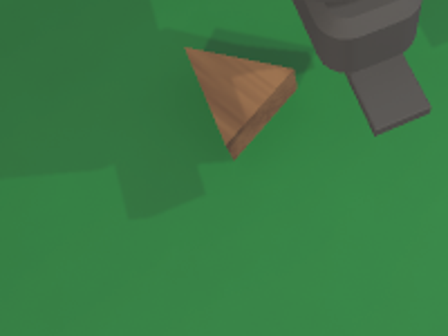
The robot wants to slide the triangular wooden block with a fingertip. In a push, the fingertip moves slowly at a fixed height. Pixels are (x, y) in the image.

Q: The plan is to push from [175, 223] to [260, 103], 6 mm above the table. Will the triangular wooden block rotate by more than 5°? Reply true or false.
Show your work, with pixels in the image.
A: In the image, it goes mostly up.
The center of mass is at [238, 95].
The push's line passes right of the center of mass.
Pushing up, right of the center of mass, turns it counterclockwise.
Answer: true
